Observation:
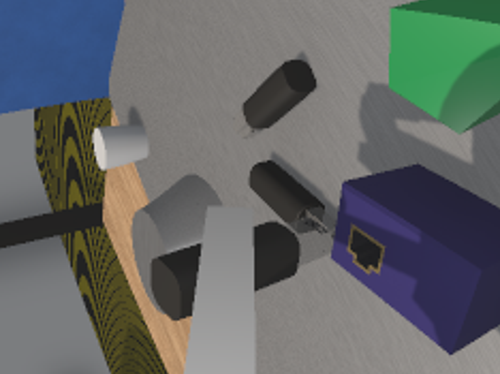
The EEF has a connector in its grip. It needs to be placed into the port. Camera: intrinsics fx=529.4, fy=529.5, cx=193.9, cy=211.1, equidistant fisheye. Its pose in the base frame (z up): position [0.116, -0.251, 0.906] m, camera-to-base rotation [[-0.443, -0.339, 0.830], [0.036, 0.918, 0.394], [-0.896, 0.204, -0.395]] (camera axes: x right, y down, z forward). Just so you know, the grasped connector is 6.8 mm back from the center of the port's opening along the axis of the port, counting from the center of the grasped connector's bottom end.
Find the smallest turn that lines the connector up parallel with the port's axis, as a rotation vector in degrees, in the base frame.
[-1, 7, 0]
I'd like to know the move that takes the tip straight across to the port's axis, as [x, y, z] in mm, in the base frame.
[-12.6, 1.0, 0.0]
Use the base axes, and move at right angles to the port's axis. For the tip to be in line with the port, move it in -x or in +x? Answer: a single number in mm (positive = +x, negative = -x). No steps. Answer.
-12.6
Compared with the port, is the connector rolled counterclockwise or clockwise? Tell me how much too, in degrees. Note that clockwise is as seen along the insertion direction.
0°
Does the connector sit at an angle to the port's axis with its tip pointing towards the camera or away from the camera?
away
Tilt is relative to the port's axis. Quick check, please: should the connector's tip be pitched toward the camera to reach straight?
Yes
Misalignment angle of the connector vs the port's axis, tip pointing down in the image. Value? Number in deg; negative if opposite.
-3
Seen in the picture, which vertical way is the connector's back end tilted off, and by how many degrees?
Down, 3°
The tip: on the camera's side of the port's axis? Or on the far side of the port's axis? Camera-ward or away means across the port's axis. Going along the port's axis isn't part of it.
far side
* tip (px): [320, 234]
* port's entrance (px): [365, 248]
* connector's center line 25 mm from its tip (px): [254, 258]
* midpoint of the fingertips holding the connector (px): [227, 253]
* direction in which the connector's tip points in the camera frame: [0.84, -0.23, 0.50]
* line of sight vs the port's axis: 50°
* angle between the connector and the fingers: 52°
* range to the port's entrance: 15.4 cm
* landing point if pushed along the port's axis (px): [337, 229]
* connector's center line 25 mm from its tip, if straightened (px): [248, 255]
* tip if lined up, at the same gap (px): [347, 254]
